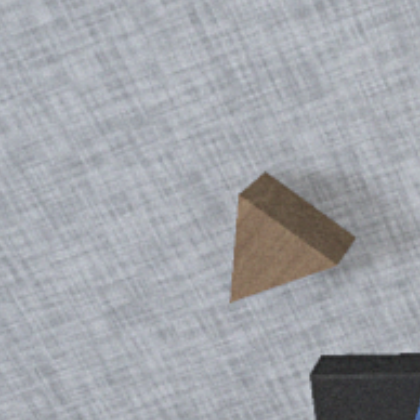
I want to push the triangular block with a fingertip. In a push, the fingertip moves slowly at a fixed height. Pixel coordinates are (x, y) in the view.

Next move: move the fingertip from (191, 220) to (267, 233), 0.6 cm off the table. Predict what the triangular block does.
It slides along with almost no turn.
